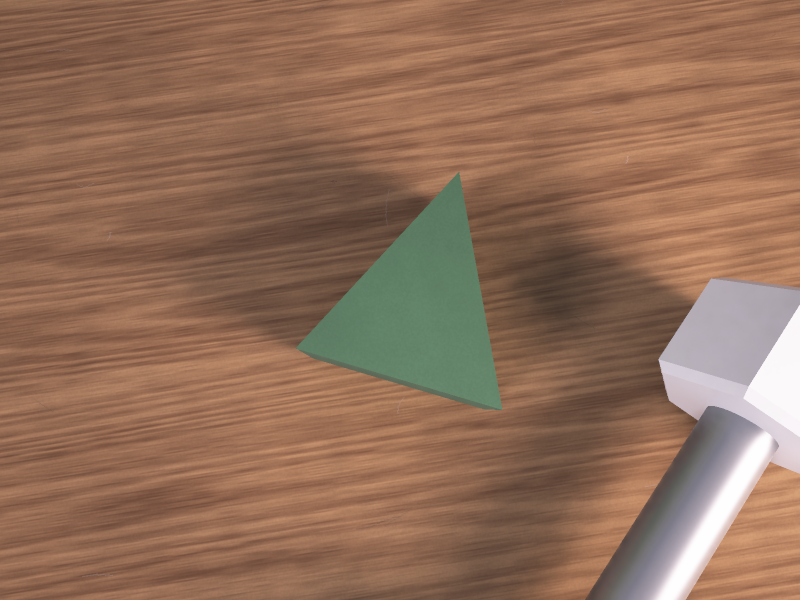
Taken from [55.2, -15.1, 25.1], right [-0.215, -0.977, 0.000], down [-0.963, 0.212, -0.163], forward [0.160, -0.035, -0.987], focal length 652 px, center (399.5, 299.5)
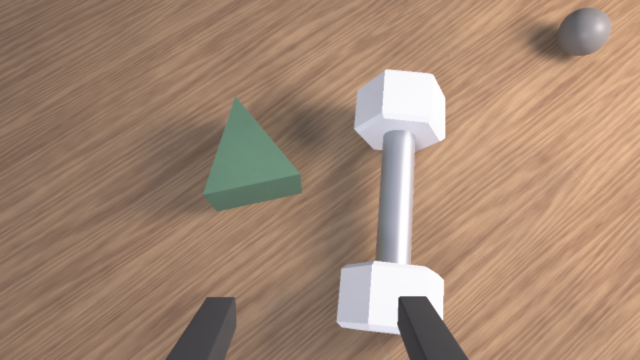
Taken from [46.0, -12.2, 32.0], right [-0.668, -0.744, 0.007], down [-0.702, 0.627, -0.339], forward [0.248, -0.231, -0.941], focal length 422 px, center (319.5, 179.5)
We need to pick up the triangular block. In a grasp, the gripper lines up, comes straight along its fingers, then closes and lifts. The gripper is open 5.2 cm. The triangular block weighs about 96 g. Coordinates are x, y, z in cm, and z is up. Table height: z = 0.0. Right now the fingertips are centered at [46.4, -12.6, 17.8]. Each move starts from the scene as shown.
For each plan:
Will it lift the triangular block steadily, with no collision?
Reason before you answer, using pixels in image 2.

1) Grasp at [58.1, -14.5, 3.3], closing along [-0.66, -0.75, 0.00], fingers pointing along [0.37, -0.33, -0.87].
Open fingertips: [193, 176] and [265, 176]
Their height above the table: 3.3 cm
Way in: a finger hits the triangular block at [263, 181].
Answer: No.

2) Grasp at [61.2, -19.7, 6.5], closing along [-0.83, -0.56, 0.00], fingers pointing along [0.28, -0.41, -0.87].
Open fingertips: [215, 75] and [287, 91]
Their height above the table: 6.5 cm
Way in: clear.
Between the pads: nothing. They close 3.8 cm to the side of it.
Answer: No.
